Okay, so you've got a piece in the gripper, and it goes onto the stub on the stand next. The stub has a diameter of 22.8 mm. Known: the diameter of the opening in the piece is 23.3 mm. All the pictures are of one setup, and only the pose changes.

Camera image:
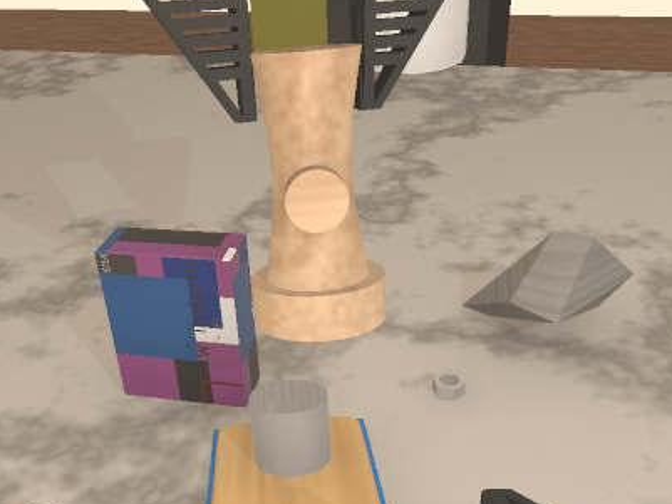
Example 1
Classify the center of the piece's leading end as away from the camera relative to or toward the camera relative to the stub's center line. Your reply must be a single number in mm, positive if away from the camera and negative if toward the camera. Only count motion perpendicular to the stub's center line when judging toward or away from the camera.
-11
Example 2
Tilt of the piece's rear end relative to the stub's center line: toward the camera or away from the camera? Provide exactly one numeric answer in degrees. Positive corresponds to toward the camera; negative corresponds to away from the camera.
0
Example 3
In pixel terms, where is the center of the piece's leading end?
(319, 317)
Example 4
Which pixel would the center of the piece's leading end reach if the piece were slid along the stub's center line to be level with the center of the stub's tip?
(325, 411)

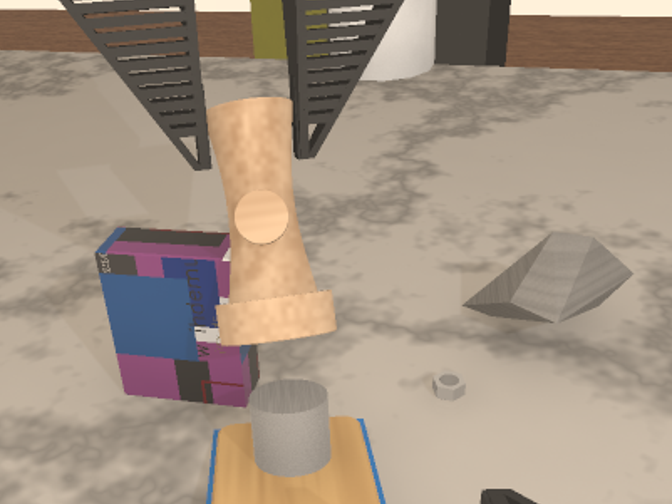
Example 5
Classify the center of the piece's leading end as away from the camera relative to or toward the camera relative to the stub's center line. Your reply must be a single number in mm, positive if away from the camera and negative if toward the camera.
10
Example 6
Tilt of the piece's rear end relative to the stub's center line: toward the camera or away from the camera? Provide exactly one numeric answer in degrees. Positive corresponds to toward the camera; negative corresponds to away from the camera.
-18
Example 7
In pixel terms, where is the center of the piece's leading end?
(278, 337)
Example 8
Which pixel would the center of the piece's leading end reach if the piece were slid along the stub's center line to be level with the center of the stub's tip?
(282, 380)

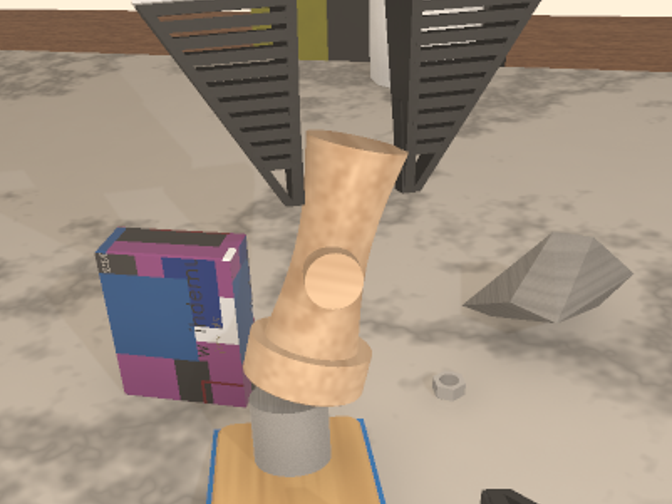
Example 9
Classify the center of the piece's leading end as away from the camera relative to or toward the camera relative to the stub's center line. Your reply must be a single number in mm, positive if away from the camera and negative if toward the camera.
-3
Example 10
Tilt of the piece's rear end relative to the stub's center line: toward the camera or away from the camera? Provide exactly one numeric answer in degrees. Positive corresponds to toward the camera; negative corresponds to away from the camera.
0
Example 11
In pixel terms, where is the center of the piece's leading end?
(302, 377)
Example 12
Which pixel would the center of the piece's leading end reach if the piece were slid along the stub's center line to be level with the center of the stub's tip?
(304, 398)

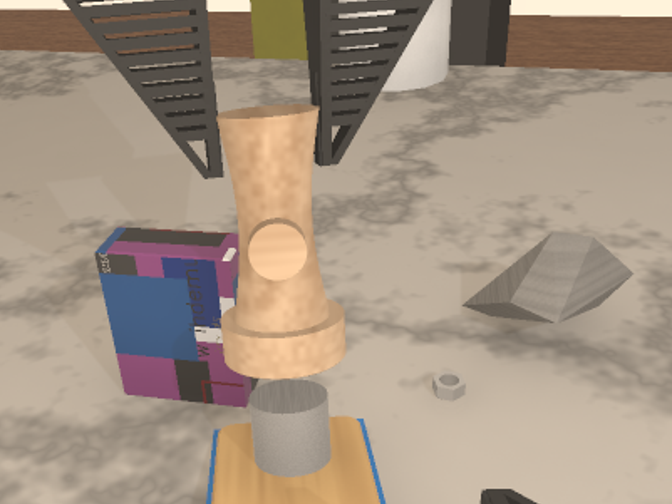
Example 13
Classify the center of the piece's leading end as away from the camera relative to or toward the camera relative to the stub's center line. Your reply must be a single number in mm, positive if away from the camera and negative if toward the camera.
0
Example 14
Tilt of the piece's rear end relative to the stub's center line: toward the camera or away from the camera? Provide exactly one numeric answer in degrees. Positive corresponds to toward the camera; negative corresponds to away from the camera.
0
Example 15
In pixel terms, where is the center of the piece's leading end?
(285, 354)
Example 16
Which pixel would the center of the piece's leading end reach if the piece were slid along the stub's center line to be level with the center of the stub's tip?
(288, 395)

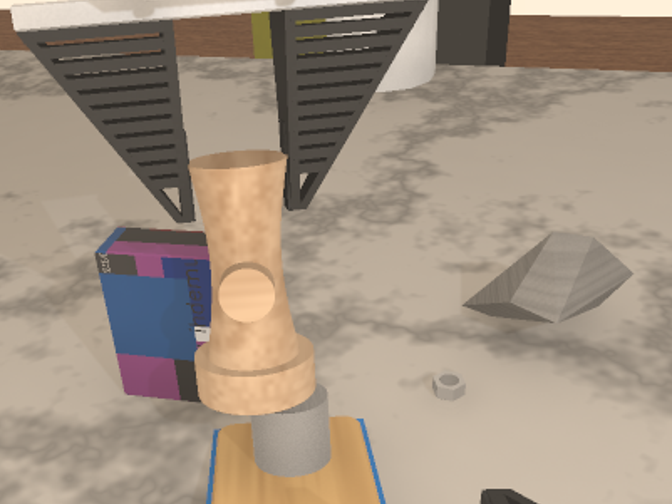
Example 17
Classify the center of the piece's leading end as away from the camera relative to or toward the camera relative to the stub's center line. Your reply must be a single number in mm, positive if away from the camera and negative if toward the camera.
4
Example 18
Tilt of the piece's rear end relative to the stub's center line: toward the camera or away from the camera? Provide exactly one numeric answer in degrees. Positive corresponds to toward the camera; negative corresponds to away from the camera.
0
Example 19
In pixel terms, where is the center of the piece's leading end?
(257, 388)
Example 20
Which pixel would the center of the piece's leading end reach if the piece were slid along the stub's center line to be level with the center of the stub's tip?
(257, 392)

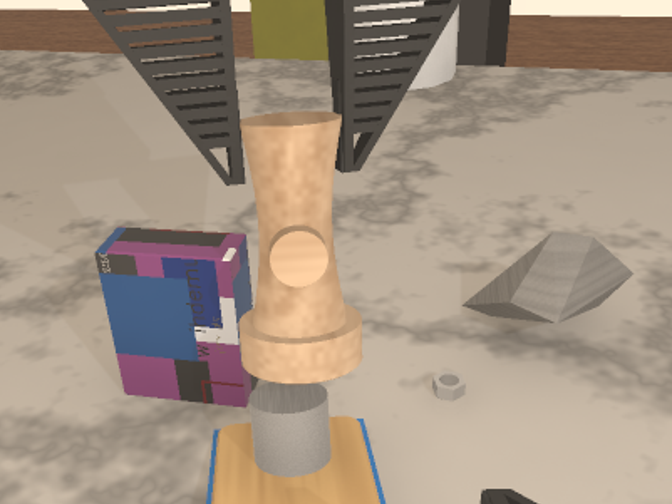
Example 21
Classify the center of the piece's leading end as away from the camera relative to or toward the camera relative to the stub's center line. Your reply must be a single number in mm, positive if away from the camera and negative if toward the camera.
2
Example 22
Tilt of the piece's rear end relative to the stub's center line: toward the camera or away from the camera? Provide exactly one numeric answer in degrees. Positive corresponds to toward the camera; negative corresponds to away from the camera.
1
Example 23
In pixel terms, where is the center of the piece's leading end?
(301, 358)
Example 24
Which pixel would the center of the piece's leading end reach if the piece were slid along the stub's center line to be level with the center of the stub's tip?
(304, 392)

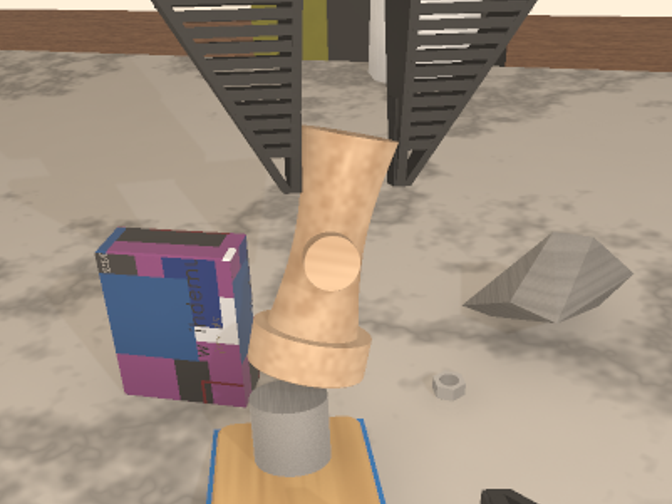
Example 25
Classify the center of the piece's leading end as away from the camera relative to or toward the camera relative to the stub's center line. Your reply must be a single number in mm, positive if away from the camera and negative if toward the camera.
6
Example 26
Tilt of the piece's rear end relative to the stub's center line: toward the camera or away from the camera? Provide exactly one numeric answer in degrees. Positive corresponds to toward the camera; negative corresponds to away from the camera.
-4
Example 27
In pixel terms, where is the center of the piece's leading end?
(305, 365)
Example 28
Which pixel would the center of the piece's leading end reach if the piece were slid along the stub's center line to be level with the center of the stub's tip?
(306, 386)

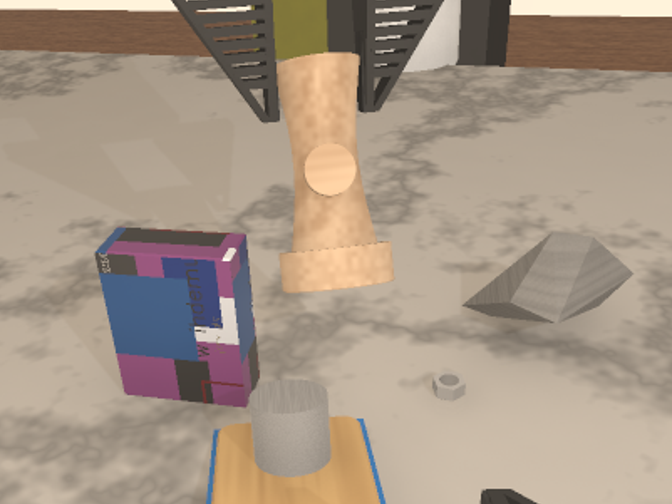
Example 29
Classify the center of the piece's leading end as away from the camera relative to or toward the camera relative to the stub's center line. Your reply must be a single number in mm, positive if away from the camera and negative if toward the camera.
28
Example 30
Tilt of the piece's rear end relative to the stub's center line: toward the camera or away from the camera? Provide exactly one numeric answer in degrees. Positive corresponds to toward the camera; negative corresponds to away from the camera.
-15
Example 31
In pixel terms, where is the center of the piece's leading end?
(338, 285)
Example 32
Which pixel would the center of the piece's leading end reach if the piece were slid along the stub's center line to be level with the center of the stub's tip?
(341, 354)
